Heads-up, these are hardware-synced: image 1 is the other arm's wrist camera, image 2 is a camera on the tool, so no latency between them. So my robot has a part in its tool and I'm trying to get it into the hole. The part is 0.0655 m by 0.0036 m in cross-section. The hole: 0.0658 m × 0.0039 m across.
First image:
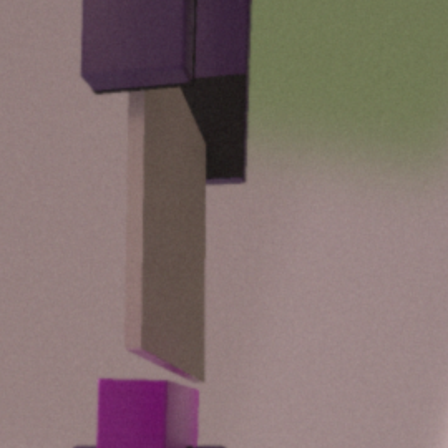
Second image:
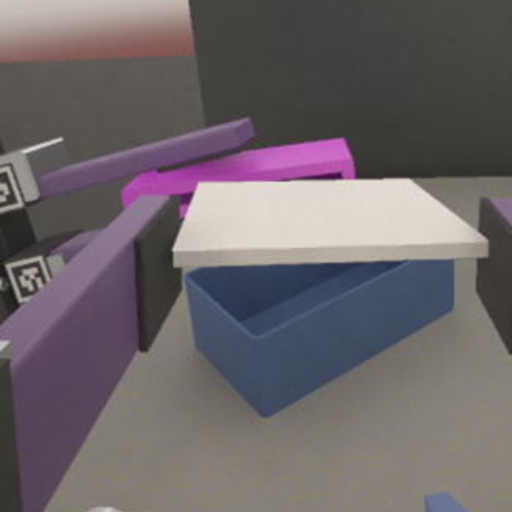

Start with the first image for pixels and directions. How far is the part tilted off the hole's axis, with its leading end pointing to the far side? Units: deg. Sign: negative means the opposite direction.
-4.5
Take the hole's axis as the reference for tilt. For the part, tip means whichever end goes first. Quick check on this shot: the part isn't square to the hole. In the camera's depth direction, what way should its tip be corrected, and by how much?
Away from the camera, 4.5°
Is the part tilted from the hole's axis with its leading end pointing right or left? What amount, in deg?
1.1° right
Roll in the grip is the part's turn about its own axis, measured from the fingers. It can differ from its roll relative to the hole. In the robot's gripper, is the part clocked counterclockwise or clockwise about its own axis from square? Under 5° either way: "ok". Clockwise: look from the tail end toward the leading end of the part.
ok
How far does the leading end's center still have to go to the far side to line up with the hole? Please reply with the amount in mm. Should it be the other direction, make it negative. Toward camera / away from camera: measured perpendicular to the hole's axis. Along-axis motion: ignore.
-20.8
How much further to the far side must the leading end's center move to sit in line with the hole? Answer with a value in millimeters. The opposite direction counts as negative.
-20.8
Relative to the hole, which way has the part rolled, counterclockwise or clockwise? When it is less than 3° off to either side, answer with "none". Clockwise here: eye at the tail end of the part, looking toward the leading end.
Clockwise
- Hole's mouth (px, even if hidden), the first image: (160, 385)
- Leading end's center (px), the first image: (171, 369)
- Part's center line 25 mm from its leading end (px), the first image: (172, 271)
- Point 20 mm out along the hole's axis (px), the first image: (162, 294)
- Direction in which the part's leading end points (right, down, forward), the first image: [-0.01, 0.99, -0.11]
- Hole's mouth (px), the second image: (240, 192)
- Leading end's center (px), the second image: (305, 186)
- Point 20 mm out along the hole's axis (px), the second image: (234, 208)
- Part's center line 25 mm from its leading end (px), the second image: (313, 203)
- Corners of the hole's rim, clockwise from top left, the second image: (135, 200), (341, 171), (343, 183), (137, 212)
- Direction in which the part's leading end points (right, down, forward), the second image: [-0.12, -0.13, 0.98]
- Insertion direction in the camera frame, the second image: [-0.05, -0.17, 0.98]
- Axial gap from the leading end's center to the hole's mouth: 4.7 mm
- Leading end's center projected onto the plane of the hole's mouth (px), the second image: (305, 183)
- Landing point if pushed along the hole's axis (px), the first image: (171, 387)
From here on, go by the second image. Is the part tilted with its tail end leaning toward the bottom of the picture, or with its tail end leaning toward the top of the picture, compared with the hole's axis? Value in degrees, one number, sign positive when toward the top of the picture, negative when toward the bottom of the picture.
+2.1
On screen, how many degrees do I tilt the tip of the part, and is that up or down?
2.1°, up
